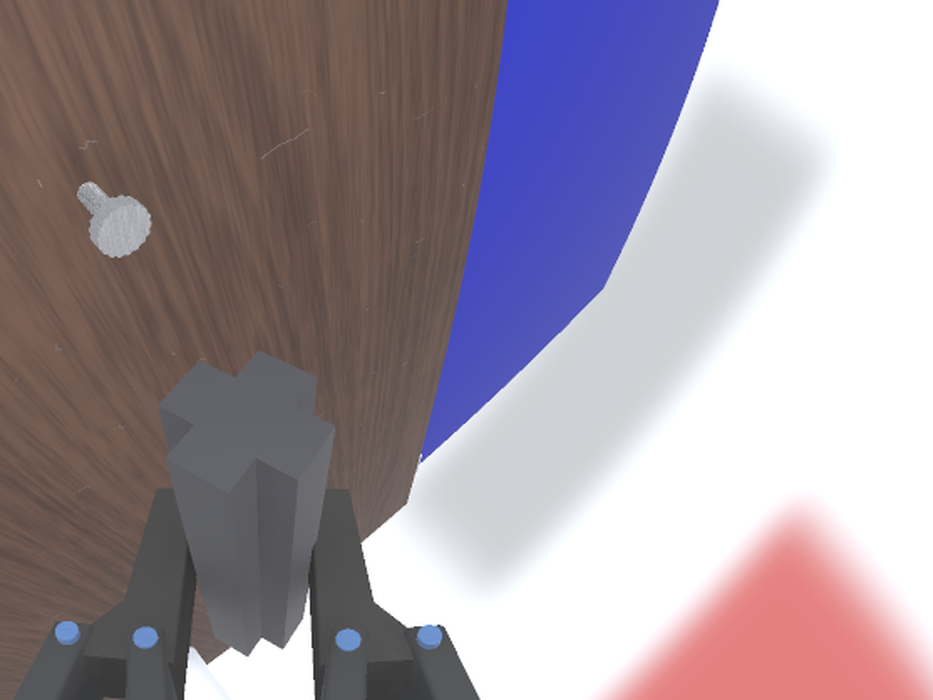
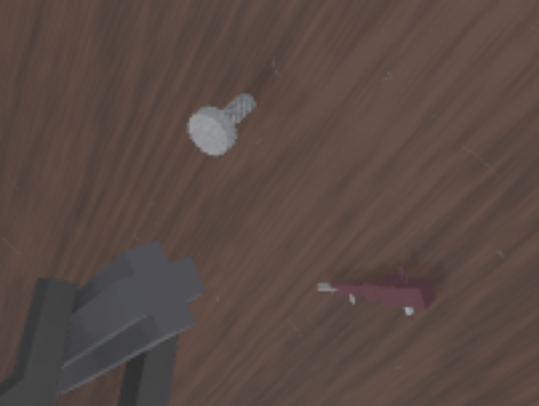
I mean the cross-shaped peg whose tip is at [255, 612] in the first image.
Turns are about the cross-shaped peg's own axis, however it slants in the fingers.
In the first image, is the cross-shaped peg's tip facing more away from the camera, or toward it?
Away

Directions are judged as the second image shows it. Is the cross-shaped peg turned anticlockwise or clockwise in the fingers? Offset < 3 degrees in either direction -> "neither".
Anticlockwise

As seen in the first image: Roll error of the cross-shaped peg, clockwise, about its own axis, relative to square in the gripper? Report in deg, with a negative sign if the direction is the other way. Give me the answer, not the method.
+32
